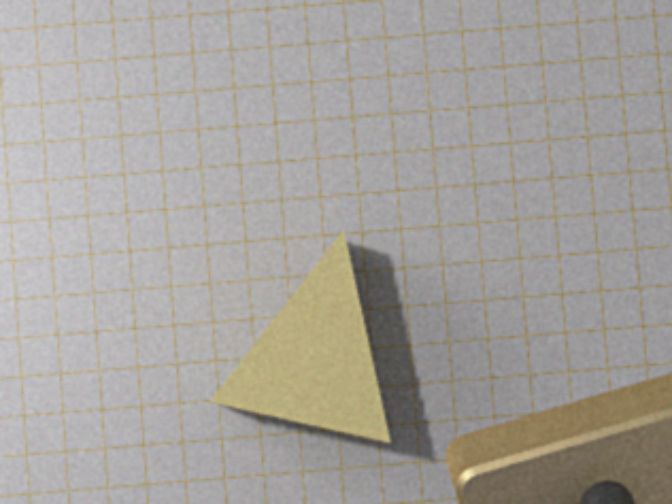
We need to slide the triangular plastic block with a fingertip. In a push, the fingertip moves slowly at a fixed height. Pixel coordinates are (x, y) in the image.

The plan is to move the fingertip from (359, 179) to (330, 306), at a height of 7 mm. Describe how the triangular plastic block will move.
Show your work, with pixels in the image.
In the image, it goes mostly down.
The center of mass is at (316, 360).
The push's line passes through the center of mass.
Pushing down, through the center of mass, slides it with almost no turn.
Answer: It slides along with almost no turn.
